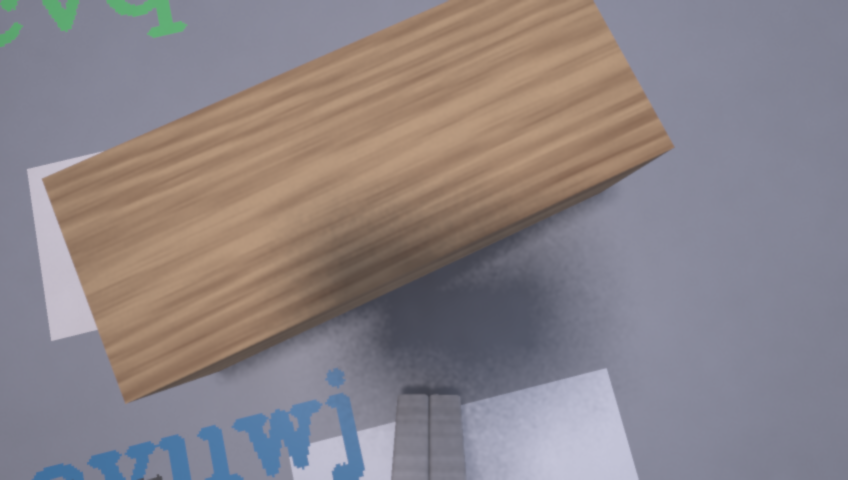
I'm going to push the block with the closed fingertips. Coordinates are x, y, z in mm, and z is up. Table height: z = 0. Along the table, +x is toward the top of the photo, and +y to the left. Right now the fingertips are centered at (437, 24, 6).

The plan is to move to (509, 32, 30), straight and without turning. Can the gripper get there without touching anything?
No

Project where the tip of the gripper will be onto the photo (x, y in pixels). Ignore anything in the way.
(397, 149)

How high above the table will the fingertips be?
30 mm
